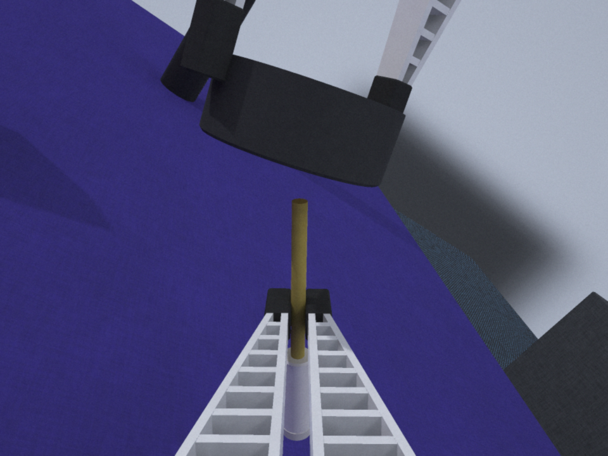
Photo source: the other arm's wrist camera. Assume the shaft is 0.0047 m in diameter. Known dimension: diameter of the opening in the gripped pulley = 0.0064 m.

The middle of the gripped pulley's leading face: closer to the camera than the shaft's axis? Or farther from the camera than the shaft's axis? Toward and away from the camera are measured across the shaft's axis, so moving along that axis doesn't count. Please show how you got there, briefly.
Leading end at [290, 156], shaft at [299, 201]
Gap along the axis ≈ 13.7 mm
Pushed straight on, it lands at [290, 203]
Its miss has a component of 2.2 px closer to the camera
Scale that way ≈ 1.2 px/mm
Offset = 2.2 / 1.2 = 1.8 mm
Final answer: Closer
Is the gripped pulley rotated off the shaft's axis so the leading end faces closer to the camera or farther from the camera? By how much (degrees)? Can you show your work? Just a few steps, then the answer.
If it were straight, the gripped pulley would be seen about 75° from end-on
It's seen about 84° from end-on
Its tail end leans 84 - 75 = 9° farther from the camera, so its leading end points closer to the camera
Final answer: Closer, 9 deg
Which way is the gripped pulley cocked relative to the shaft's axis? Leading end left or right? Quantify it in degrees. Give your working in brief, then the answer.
Leading end at [290, 156]
10 mm back along its center line: [302, 120]
If it were straight, that would be at [291, 119]
The difference has a component of 11.1 px right
At about 3.74 px/mm, that's 11.1 / 3.74 = 3.0 mm
Its tail end leans asin(3.0 / 10) = 17° that way, so its leading end points left
Final answer: Left, 17 deg
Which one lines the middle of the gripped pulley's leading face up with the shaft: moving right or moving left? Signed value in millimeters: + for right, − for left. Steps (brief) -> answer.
Leading end at [290, 156], shaft at [299, 201]
Gap along the axis ≈ 13.7 mm
Pushed straight on, it lands at [290, 203]
Its miss has a component of 9.1 px left
Scale that way ≈ 3.49 px/mm
Offset = 9.1 / 3.49 = 2.6 mm
Final answer: +2.6
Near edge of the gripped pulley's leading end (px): [294, 169]
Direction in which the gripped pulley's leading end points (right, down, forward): [-0.31, 0.92, 0.23]
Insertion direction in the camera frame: [-0.02, 0.92, 0.40]
